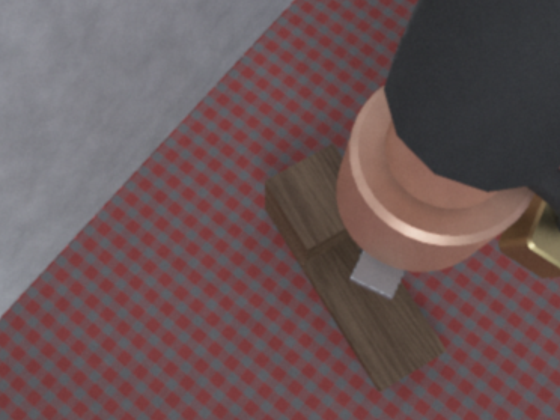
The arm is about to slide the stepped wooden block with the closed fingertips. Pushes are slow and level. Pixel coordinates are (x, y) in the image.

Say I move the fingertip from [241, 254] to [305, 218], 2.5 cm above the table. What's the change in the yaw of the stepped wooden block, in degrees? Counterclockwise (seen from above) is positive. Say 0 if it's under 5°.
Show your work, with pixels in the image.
In the image, it goes mostly right.
The center of mass is at [334, 241].
The push's line passes above the center of mass.
Pushing right, above the center of mass, turns it clockwise.
Answer: -25
